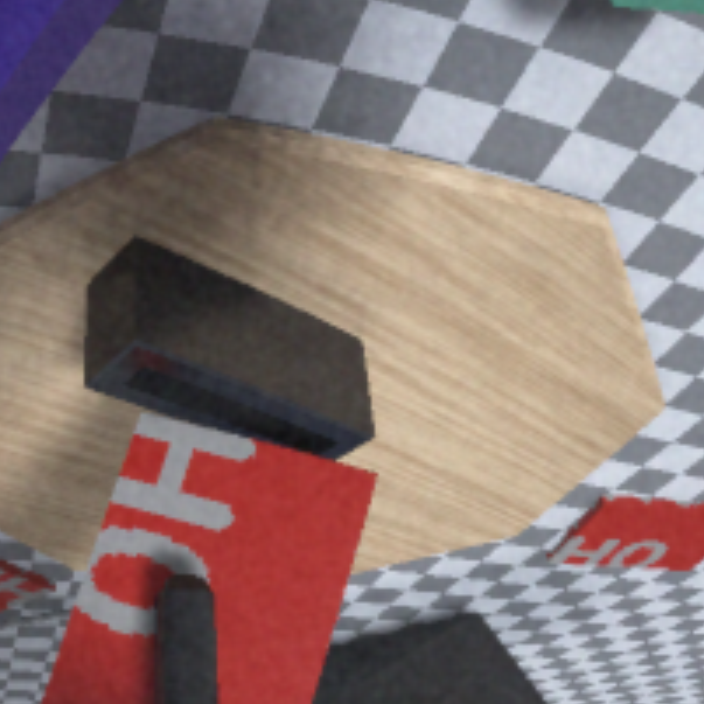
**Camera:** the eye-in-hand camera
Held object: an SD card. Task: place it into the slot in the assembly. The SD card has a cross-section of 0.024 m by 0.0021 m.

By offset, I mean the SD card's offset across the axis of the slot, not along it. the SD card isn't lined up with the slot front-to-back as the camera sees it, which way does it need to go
back, away from the camera
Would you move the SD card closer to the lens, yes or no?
No
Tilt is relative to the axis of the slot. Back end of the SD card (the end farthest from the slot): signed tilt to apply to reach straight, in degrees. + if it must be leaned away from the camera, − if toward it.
-9°
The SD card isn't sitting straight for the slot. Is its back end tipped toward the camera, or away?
Away
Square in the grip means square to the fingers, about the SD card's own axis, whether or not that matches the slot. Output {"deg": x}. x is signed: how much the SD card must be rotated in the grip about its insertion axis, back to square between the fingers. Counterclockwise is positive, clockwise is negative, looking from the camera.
{"deg": -10}
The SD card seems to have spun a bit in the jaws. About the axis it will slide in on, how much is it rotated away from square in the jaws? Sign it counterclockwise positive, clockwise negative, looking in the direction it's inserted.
10°
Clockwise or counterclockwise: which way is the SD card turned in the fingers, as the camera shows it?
counterclockwise
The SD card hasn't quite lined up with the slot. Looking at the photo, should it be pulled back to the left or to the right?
It should be pulled back to the left.
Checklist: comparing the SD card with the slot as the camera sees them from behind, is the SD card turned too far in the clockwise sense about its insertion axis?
No
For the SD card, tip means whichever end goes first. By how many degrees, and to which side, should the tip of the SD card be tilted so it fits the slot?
20° to the left
